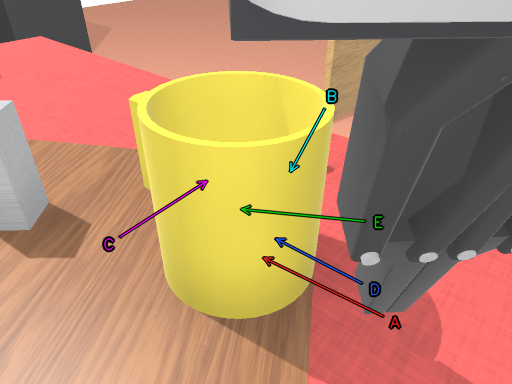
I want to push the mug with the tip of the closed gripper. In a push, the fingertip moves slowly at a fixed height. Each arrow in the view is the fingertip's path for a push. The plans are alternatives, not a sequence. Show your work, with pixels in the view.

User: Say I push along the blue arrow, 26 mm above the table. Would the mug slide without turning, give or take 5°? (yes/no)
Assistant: Center of mass: (229, 196)
Path: (361, 283) to (276, 239)
Looking along the push, its line passes 1 mm left of the center of mass.
That leaves almost no lever to turn it.
Answer: yes

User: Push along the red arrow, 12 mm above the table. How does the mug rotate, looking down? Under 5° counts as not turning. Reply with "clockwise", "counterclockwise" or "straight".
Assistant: Center of mass: (229, 196)
Path: (382, 316) to (264, 258)
Looking along the push, its line passes 4 mm left of the center of mass.
That leaves almost no lever to turn it.
Answer: straight

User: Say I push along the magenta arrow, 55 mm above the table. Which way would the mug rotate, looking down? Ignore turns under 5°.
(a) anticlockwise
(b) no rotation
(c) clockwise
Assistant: Center of mass: (229, 196)
Path: (120, 236) to (206, 181)
Looking along the push, its line passes 2 mm right of the center of mass.
That leaves almost no lever to turn it.
Answer: b
